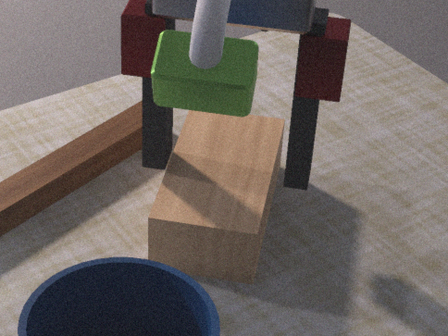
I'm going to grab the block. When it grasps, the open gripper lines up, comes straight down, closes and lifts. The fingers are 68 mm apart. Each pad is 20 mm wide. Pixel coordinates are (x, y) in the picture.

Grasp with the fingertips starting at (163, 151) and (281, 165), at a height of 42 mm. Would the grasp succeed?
No.
